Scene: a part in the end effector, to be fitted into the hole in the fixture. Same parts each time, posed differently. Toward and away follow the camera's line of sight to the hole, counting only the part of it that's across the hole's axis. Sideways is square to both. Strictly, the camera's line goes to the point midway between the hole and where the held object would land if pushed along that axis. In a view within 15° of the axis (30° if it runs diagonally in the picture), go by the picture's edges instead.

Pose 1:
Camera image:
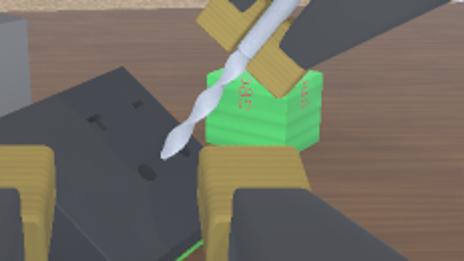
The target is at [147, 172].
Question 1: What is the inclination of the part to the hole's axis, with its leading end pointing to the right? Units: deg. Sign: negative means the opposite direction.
0.0

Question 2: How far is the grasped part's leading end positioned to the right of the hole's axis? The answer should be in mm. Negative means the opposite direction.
0.7

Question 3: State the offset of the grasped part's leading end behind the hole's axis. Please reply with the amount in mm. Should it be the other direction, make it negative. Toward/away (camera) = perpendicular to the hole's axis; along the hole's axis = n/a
3.4

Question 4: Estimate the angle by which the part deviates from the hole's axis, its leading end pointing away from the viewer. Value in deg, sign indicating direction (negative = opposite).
-11.2

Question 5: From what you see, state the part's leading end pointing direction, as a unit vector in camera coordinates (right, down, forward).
[-0.55, 0.71, 0.43]

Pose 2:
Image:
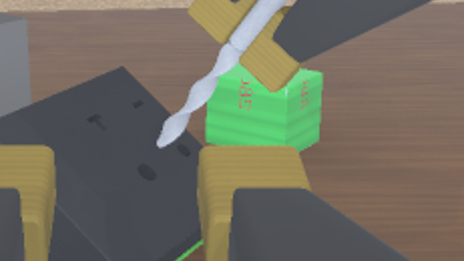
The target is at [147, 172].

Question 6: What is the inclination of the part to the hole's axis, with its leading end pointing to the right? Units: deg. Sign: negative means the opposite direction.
0.0

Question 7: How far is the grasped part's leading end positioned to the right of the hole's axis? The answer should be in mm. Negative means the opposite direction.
-1.7

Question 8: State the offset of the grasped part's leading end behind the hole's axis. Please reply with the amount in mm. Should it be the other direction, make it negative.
0.7

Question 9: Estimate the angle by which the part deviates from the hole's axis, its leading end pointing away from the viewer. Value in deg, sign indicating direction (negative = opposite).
0.0

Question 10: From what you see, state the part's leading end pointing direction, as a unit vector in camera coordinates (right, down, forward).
[-0.49, 0.64, 0.59]

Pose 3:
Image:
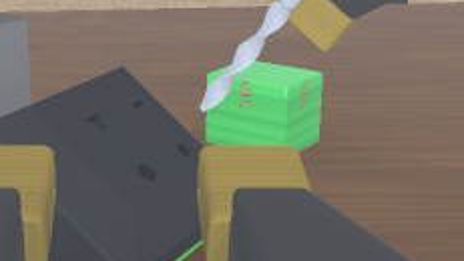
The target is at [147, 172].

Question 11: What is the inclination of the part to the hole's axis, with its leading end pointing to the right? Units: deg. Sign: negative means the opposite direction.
0.0

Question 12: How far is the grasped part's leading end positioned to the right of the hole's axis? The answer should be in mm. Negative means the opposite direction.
0.9

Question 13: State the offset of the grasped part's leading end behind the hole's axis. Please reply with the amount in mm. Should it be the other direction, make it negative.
4.3

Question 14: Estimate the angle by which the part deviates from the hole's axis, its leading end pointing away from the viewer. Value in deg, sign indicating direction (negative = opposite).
0.0

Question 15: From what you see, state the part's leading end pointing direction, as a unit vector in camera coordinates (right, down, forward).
[-0.49, 0.64, 0.59]

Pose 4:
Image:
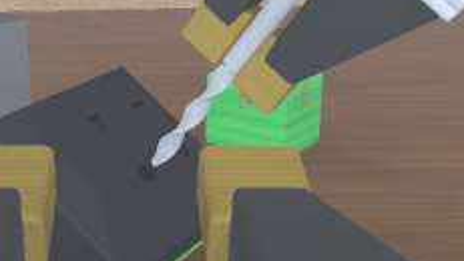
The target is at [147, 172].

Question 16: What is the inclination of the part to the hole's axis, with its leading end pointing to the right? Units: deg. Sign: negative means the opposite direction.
0.0

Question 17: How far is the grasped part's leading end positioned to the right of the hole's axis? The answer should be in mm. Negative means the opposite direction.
0.0

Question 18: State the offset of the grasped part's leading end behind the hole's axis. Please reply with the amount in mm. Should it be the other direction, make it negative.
0.0

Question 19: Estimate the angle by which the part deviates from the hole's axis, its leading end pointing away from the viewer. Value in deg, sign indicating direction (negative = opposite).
0.0

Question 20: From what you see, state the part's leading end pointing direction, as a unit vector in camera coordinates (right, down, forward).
[-0.49, 0.64, 0.59]

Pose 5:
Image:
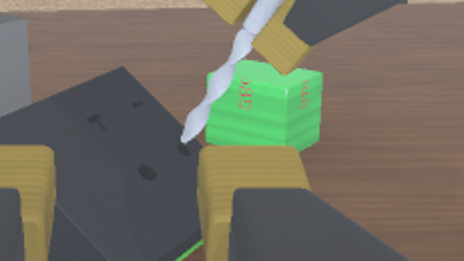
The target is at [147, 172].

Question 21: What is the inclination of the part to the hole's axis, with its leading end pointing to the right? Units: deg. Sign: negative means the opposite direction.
6.4

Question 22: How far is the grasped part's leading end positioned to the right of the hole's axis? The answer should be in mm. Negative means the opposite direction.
2.0

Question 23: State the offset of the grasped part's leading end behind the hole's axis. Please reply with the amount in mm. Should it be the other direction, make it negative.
8.1

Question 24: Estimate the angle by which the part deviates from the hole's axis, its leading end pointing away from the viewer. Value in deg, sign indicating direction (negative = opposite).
-5.4

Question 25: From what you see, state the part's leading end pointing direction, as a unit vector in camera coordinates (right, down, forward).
[-0.43, 0.74, 0.51]

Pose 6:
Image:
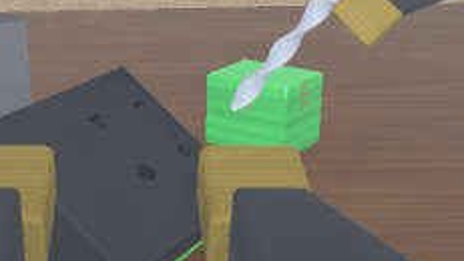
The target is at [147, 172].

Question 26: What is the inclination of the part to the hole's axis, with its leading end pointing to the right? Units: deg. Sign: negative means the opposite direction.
-1.1

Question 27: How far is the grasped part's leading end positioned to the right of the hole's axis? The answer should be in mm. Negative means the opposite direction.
6.1

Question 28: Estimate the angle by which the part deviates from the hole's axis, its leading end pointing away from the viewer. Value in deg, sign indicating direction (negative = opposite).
-5.4

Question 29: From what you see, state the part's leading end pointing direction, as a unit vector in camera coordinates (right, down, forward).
[-0.54, 0.67, 0.52]

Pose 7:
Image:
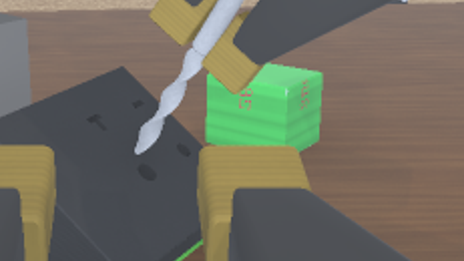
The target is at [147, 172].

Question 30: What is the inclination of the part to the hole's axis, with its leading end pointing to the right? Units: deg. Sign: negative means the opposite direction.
4.8

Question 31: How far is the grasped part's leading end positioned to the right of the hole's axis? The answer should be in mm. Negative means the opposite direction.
-4.9

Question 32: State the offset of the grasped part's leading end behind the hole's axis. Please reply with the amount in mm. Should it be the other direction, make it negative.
4.6

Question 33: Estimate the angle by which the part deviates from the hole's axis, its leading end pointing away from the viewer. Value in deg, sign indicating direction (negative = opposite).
-0.2

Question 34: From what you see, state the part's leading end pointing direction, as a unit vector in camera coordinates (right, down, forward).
[-0.42, 0.69, 0.59]

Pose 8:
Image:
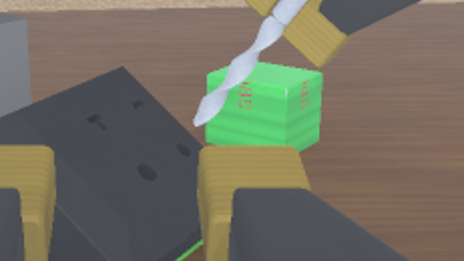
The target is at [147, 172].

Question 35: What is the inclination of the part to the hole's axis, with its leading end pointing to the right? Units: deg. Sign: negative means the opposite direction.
0.0

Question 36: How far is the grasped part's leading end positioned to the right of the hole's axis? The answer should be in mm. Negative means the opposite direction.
1.8

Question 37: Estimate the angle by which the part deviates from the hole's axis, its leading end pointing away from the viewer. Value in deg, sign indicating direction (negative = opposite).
0.0

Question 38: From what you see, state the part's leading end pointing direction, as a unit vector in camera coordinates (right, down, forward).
[-0.49, 0.64, 0.59]
